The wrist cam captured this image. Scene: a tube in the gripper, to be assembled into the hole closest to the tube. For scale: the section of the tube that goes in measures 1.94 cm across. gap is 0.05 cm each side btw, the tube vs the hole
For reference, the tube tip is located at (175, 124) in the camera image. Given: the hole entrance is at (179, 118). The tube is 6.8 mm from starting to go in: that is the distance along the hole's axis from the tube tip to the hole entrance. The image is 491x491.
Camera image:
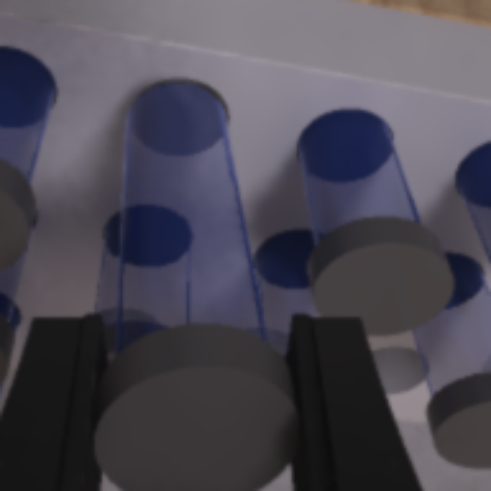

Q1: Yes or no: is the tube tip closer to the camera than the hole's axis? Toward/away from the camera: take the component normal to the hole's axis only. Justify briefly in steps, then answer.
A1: Tip at (175, 124), hole at (179, 118)
Gap along the axis ≈ 6.8 mm
Pushed straight in, it lands at (176, 101)
Its miss has a component of 16.8 px closer to the camera
Scale that way ≈ 3.91 px/mm
Offset = 16.8 / 3.91 = 4.3 mm
Answer: yes
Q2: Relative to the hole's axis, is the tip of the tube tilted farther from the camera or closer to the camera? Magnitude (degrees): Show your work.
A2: If it were straight, the tube would be seen about 40° from end-on
It's seen about 34° from end-on
Its rear end leans 40 - 34 = 6° closer to the camera, so its tip points farther from the camera
Answer: farther, 6°
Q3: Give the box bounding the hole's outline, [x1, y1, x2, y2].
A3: [129, 78, 229, 155]
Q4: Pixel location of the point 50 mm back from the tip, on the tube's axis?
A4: (191, 345)
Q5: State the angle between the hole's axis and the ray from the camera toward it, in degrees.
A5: 40°
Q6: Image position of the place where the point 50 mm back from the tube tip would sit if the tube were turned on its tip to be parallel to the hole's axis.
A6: (166, 376)
